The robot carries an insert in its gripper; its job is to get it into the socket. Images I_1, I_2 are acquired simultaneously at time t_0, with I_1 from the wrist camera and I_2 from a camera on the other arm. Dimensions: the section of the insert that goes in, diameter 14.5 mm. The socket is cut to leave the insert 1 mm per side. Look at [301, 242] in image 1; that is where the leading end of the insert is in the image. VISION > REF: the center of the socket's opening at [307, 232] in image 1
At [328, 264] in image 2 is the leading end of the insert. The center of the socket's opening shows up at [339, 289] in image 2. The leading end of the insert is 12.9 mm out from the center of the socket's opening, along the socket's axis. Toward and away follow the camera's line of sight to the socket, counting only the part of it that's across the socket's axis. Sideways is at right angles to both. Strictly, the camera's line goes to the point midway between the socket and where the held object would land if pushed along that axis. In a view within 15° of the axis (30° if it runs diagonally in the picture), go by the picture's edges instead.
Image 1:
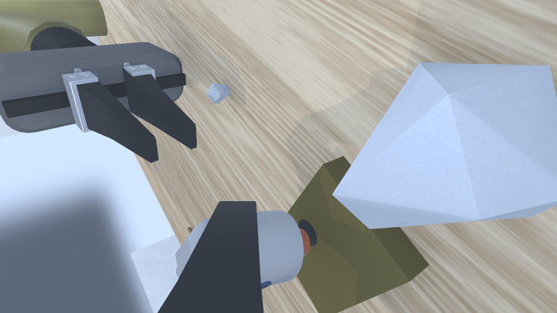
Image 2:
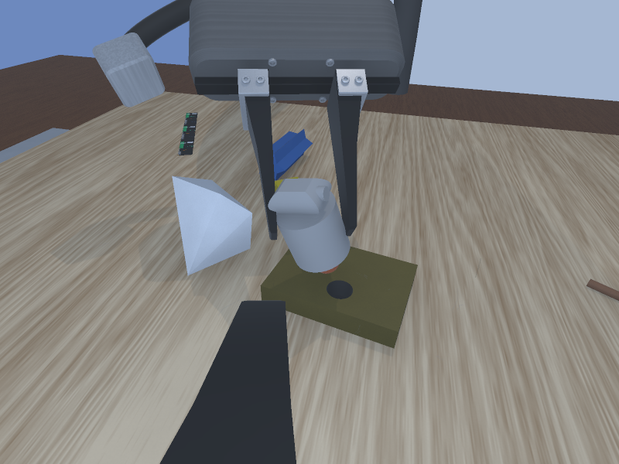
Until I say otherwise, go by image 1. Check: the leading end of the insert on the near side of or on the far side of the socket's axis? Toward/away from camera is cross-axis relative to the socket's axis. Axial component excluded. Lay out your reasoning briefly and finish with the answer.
Image 1: tip at [301, 242], socket at [307, 232]
Image 2: tip at [328, 264], socket at [339, 289]
Let g be the gap along the axis, d the offset away from image 1's camera, and s the offset downward in image 1
s ≈ 2.9 mm
In image 1 it looks 5.3 mm out along the axis: 0.85 g + 0.52 d = 5.3
In image 2 it looks -8.8 mm across the axis (right is positive): 0.91 d + 0.41 s = -8.8
Solving: g = 13.0 mm, d = -11.0 mm
=> Near side
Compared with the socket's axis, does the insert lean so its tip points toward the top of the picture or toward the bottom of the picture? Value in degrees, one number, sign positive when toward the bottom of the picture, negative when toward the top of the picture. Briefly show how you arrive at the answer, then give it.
Tip at [301, 242]
50 mm back along its center line: [214, 254]
If it were straight, that would be at [215, 290]
The difference has a component of 31.4 px toward the top of the picture
At about 2.36 px/mm, that's 31.4 / 2.36 = 13.3 mm
Its tail end leans asin(13.3 / 50) = 15° that way, so its tip points toward the bottom of the picture
=> +15
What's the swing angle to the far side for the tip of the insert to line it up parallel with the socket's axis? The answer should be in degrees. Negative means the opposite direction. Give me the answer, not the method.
-13
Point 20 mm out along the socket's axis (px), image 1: [279, 247]
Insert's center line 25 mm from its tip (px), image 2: [316, 237]
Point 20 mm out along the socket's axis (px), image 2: [342, 265]
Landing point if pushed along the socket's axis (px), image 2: [326, 280]
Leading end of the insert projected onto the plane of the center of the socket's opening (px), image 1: [318, 232]
